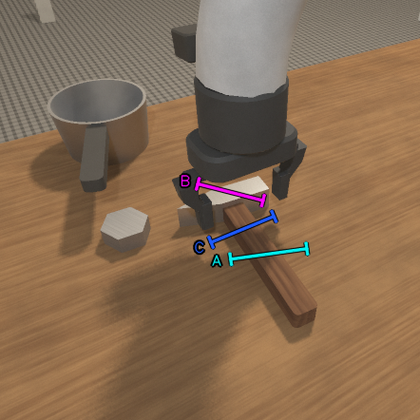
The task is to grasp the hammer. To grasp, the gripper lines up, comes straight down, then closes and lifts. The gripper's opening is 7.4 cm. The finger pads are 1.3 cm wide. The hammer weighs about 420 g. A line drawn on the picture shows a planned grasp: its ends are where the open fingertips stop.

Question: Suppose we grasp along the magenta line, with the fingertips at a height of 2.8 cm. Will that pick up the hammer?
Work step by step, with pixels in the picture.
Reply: Open fingertips: (197, 183) and (263, 200)
Way in: clear.
Between the pads: nothing. They close 0.3 cm short of it.
Answer: No
